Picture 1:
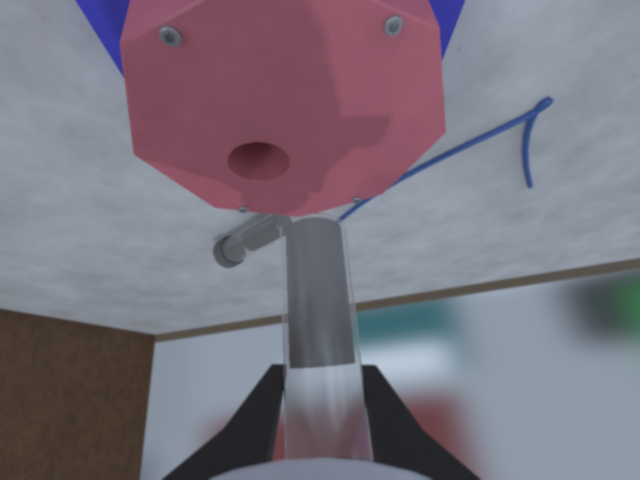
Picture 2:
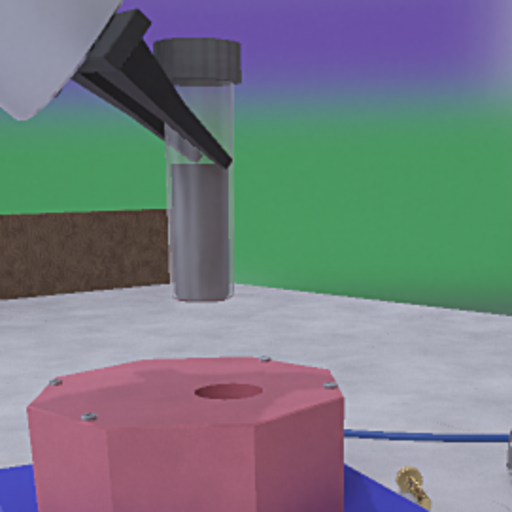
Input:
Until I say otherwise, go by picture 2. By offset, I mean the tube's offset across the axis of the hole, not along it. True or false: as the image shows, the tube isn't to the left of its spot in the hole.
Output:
False

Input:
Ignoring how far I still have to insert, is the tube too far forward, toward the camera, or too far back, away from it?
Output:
It's too far back.

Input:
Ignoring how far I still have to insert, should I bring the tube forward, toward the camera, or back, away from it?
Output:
I should bring it forward.

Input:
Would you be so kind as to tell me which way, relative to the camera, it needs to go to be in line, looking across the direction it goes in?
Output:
Toward the camera
